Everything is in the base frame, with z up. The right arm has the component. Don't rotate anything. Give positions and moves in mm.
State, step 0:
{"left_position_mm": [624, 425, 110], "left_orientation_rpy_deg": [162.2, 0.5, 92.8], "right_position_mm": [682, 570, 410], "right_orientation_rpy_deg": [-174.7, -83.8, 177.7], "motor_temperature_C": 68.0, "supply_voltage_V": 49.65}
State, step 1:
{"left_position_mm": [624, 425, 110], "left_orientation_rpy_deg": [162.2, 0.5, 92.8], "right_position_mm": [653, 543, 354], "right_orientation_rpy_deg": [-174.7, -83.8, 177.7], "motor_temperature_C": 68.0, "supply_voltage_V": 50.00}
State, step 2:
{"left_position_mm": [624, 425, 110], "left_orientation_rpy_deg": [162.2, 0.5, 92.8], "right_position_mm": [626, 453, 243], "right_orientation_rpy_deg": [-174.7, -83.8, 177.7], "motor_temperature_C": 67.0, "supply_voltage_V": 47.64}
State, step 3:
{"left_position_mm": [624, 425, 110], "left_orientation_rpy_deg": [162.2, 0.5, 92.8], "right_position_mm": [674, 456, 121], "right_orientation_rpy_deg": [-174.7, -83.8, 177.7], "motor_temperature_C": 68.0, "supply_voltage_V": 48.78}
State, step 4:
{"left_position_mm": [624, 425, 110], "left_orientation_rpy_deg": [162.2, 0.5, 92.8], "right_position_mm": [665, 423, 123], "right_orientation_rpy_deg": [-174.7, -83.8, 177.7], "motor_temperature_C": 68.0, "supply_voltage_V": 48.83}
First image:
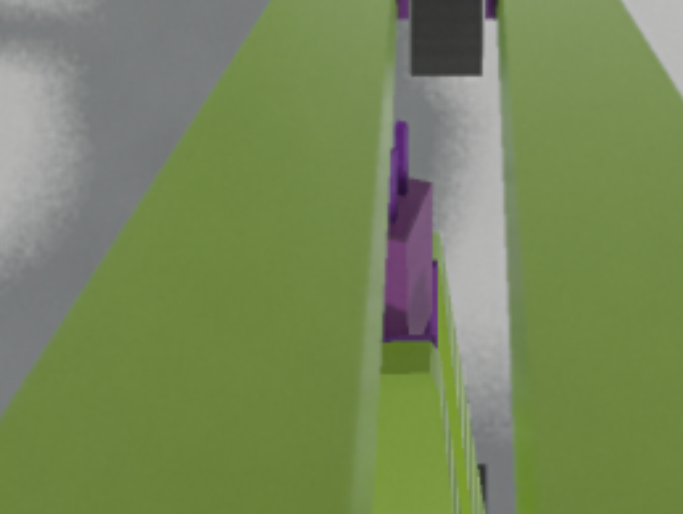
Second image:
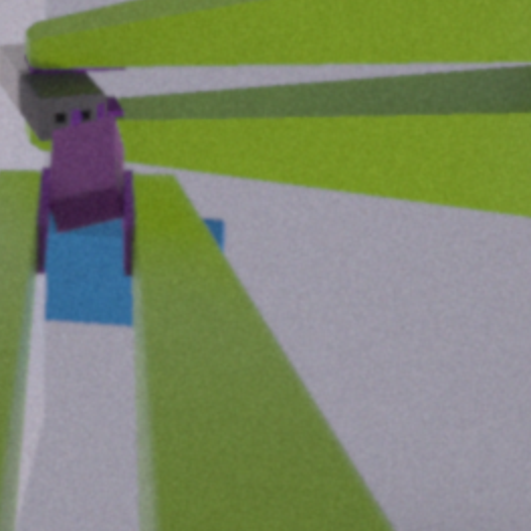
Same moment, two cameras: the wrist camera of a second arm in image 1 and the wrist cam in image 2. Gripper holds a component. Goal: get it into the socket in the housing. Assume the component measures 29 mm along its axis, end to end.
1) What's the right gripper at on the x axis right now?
665 mm
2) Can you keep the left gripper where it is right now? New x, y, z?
[624, 425, 110]
